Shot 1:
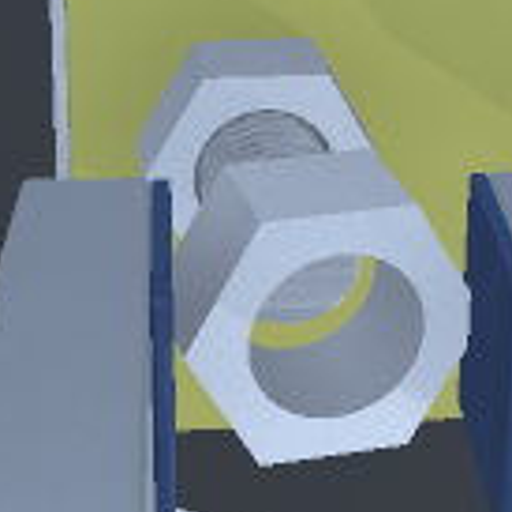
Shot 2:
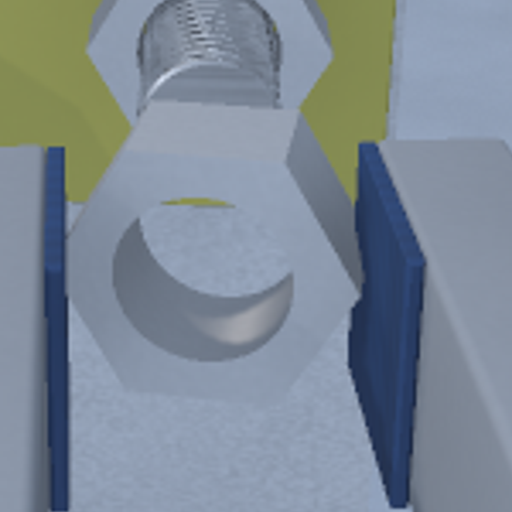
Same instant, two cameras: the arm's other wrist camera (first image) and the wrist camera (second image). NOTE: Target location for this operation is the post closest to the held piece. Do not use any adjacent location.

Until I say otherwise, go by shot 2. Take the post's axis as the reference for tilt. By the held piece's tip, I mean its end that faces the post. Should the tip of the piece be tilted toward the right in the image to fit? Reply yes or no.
no

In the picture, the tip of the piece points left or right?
right

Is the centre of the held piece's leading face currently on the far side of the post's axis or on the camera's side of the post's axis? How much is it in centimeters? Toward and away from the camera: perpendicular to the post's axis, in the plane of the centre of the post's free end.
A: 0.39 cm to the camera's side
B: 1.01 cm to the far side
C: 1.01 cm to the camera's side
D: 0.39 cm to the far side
D
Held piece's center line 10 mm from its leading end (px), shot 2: (202, 280)
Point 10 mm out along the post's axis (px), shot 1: (309, 322)
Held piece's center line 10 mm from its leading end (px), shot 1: (336, 336)
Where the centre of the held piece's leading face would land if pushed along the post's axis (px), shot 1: (278, 220)
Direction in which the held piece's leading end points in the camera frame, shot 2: [0.24, -0.36, 0.90]
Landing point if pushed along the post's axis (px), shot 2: (222, 171)
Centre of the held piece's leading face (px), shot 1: (294, 272)
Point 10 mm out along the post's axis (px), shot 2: (209, 179)
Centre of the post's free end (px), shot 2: (209, 127)
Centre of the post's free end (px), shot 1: (291, 262)
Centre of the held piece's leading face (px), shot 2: (223, 220)
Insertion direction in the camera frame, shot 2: [0.08, -0.38, 0.92]

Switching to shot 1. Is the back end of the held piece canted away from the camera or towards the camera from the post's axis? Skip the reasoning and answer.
Away

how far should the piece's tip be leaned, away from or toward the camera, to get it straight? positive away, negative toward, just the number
+3°
